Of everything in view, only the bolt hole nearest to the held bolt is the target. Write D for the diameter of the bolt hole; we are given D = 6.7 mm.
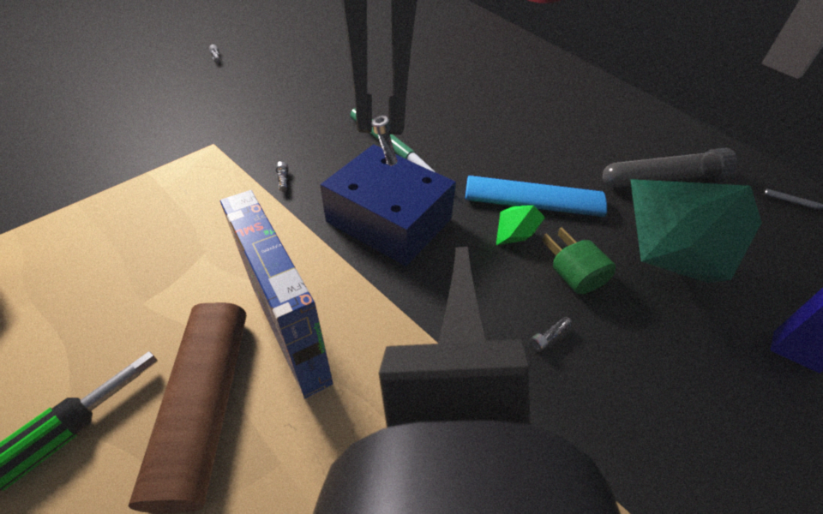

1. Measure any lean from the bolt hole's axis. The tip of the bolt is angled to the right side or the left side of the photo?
It is angled to the right side.
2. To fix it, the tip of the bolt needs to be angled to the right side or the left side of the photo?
It needs to be angled to the left side.
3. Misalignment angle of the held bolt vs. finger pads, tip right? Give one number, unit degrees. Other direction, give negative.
22
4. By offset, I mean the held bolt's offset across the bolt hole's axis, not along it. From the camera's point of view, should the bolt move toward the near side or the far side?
Toward the far side.
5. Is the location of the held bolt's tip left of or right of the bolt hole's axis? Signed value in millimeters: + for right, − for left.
-1.9
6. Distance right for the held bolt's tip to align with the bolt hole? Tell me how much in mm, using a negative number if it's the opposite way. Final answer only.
1.9
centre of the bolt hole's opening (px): [395, 208]
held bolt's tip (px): [392, 162]
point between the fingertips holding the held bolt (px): [380, 132]
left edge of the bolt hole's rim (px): [390, 208]
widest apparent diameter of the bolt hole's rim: 11 px
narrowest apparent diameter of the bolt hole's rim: 7 px
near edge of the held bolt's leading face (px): [392, 165]
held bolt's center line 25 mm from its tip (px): [380, 123]
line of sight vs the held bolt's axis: 54°
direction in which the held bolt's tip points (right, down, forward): [0.20, 0.64, 0.74]
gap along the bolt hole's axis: 35.8 mm
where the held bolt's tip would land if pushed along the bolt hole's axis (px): [392, 210]
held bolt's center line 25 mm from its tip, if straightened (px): [392, 122]
